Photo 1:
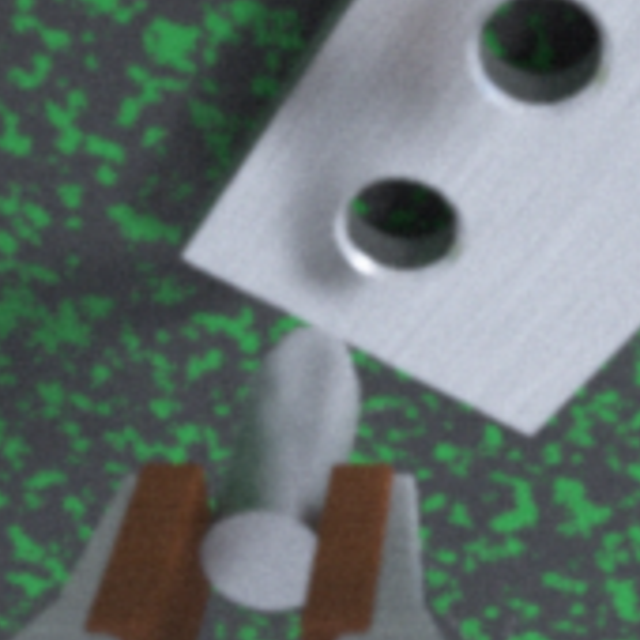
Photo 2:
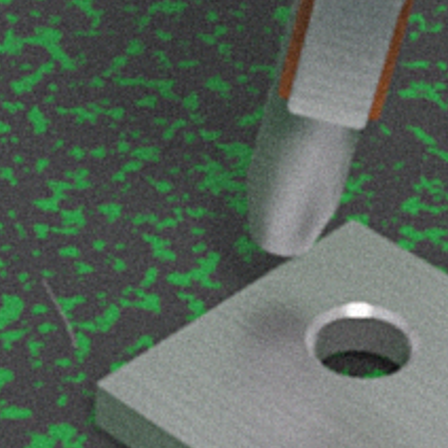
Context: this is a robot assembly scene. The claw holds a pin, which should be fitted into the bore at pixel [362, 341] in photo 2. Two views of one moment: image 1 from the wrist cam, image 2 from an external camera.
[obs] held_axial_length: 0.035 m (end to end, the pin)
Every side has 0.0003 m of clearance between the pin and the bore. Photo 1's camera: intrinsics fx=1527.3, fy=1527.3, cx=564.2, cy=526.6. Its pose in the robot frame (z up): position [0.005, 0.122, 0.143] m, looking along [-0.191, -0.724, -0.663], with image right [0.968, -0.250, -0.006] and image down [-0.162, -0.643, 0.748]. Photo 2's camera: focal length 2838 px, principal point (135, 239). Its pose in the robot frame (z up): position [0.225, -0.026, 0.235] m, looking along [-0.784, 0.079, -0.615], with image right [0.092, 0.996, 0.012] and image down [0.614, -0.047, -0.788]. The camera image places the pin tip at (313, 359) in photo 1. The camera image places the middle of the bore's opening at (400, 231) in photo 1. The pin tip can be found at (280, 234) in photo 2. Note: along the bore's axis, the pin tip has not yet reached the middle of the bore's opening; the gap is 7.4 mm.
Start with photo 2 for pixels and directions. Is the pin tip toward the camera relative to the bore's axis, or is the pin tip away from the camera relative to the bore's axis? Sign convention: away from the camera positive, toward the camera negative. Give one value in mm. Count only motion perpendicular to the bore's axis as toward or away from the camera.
10.7
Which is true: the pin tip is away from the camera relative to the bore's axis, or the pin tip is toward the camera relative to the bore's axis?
Away
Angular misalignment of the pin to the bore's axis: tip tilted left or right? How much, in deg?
Left, 10°
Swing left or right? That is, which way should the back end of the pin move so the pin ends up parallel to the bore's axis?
Left
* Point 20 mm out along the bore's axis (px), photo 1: (384, 357)
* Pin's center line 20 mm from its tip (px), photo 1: (287, 467)
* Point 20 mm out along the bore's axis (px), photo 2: (372, 211)
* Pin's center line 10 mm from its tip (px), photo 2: (297, 171)
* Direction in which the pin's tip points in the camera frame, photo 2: [-0.18, 0.76, 0.63]
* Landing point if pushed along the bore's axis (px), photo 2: (278, 280)
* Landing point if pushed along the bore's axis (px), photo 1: (321, 314)
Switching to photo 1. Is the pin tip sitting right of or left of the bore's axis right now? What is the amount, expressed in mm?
Left, 7.2 mm
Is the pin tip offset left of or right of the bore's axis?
Left
